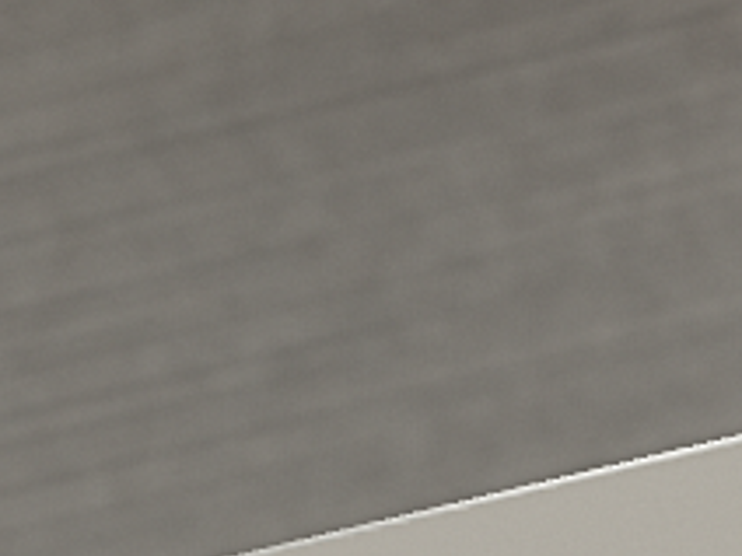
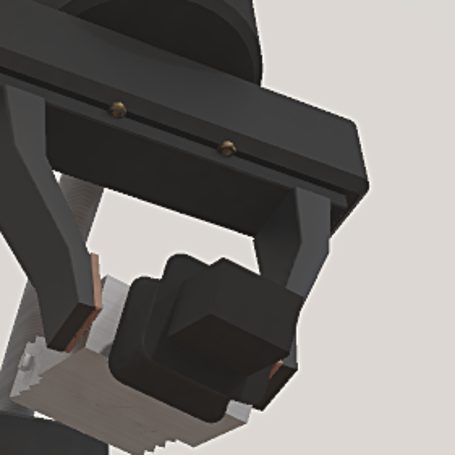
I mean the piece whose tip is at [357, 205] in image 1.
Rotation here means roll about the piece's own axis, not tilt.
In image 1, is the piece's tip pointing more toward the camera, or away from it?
away
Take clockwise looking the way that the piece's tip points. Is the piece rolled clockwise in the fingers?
no
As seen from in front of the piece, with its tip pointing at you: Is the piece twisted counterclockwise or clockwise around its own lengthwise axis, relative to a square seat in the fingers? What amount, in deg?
clockwise, 9°
